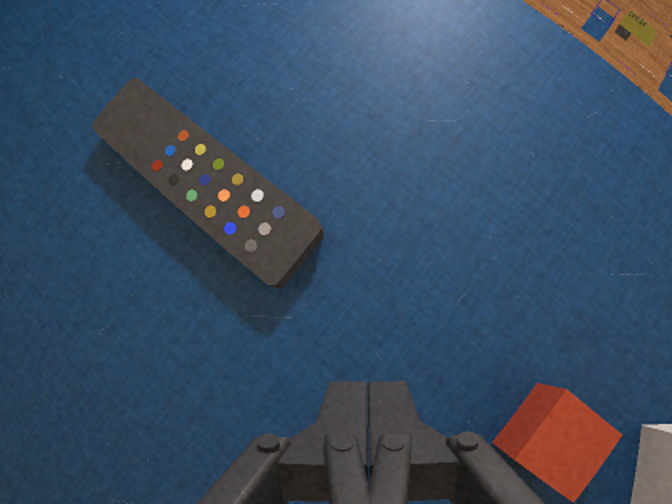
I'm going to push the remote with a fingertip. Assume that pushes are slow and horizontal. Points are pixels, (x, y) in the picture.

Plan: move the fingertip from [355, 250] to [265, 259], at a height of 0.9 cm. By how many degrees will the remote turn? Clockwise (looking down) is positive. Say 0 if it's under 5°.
14

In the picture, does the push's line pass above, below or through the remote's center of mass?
Below it

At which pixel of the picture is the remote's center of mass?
[196, 173]
